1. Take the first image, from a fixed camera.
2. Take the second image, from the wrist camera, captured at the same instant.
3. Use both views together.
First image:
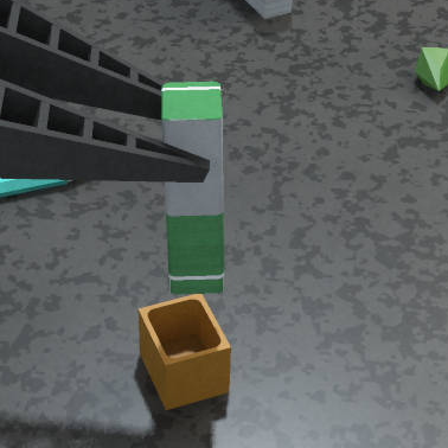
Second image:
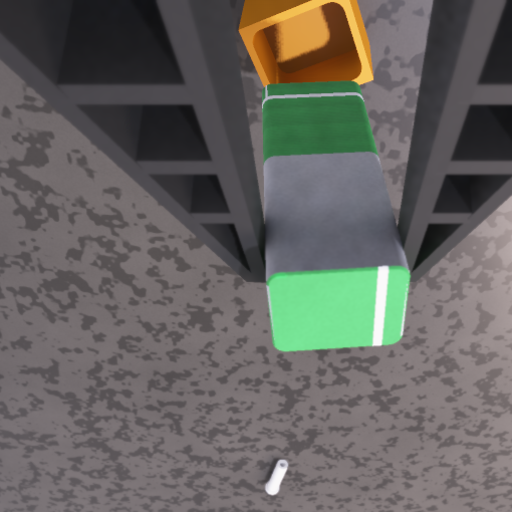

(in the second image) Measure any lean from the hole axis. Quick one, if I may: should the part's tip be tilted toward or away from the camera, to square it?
Toward
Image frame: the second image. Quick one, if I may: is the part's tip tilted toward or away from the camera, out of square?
Away
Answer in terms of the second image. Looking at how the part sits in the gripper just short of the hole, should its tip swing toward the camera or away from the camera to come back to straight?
Its tip should swing 1.8° toward the camera.
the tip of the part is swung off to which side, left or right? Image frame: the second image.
left
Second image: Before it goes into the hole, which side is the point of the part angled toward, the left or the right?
It's angled toward the left.
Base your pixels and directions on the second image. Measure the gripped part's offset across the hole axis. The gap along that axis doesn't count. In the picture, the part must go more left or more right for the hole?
More left
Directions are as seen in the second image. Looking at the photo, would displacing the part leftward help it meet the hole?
Yes
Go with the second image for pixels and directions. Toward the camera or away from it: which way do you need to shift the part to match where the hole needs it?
Toward
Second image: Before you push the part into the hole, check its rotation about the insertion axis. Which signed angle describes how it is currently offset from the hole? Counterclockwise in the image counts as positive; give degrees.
-19.8°
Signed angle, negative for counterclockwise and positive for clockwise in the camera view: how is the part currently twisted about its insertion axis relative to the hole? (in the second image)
19.8°
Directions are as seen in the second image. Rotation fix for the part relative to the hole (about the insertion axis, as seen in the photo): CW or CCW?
CCW
